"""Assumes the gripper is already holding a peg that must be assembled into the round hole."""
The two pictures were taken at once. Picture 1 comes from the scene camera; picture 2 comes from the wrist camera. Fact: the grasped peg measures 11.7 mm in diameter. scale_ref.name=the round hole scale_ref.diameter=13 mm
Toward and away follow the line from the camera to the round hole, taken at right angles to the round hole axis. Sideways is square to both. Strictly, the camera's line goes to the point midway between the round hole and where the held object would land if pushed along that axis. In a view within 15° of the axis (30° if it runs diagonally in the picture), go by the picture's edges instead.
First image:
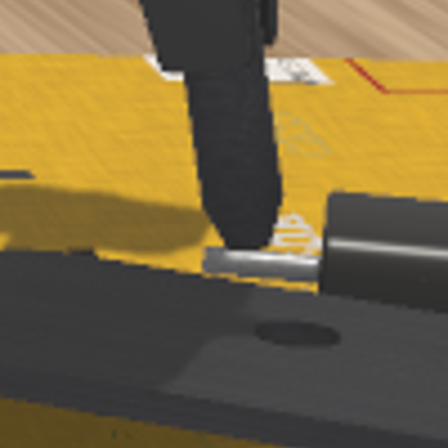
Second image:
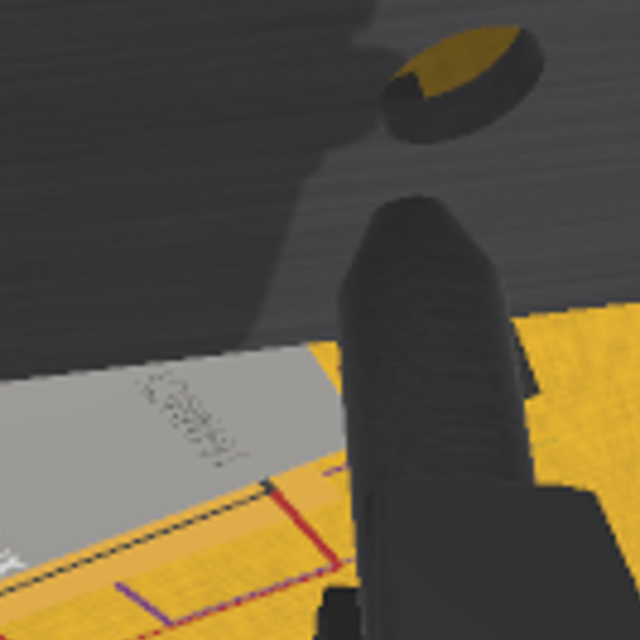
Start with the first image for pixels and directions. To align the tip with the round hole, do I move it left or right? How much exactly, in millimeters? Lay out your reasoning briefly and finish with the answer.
Tip at (249, 248), round hole at (296, 334)
Gap along the axis ≈ 11.6 mm
Pushed straight in, it lands at (242, 326)
Its miss has a component of 55.0 px left
Scale that way ≈ 7.06 px/mm
Offset = 55.0 / 7.06 = 7.8 mm
So: Right, 7.8 mm
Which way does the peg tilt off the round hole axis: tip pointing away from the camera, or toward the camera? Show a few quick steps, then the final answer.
If it were straight, the peg would be seen about 74° from end-on
It's seen about 79° from end-on
Its tail end leans 79 - 74 = 5° away from the camera, so its tip points toward the camera
So: Toward
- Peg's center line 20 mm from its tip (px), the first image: (230, 109)
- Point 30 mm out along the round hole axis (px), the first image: (316, 128)
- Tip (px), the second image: (409, 222)
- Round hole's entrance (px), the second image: (460, 87)
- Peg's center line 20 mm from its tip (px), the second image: (437, 454)
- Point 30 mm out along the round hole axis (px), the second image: (609, 415)
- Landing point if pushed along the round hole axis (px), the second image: (361, 105)
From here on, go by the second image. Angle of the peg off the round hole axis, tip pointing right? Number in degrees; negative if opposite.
11
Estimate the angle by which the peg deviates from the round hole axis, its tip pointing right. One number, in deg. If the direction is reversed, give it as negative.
11
